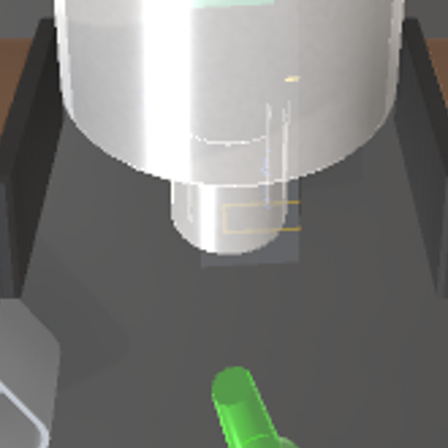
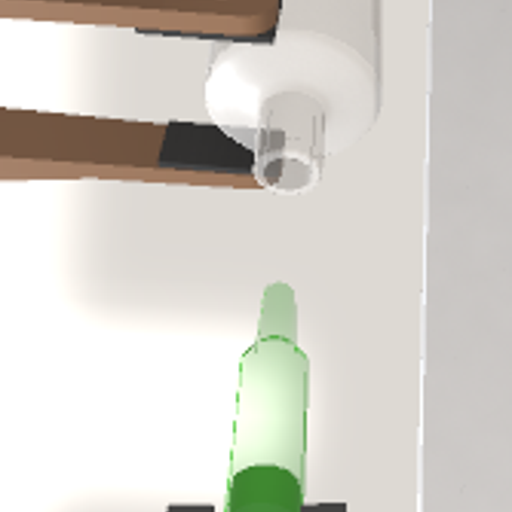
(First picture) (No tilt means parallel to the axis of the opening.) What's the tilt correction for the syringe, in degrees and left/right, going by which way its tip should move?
15° right
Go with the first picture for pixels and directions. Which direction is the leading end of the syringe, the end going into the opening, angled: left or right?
left
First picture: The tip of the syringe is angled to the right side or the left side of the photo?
It is angled to the left side.
